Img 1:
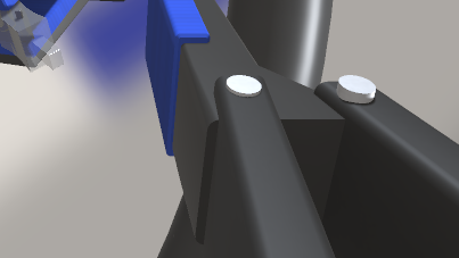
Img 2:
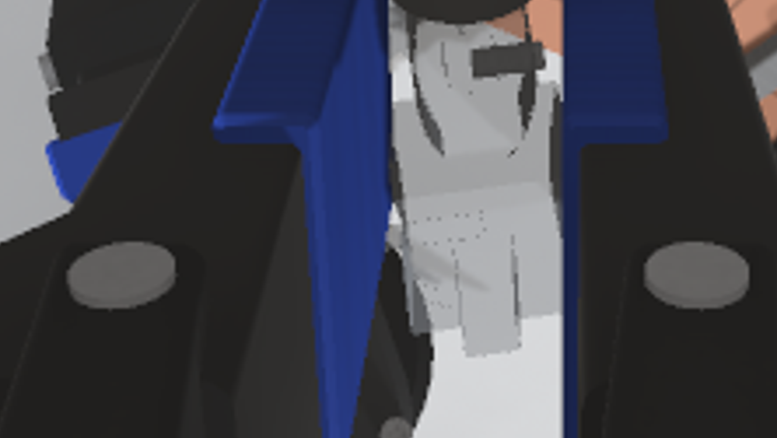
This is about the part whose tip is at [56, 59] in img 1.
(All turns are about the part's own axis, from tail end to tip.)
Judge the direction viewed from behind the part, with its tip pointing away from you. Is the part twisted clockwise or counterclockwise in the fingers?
Counterclockwise
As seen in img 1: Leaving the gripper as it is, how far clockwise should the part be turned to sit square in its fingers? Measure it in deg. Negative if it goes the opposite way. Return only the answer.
-9
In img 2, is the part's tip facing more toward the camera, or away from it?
Away
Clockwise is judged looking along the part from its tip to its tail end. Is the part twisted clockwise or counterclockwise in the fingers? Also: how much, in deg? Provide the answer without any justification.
Clockwise, 9°
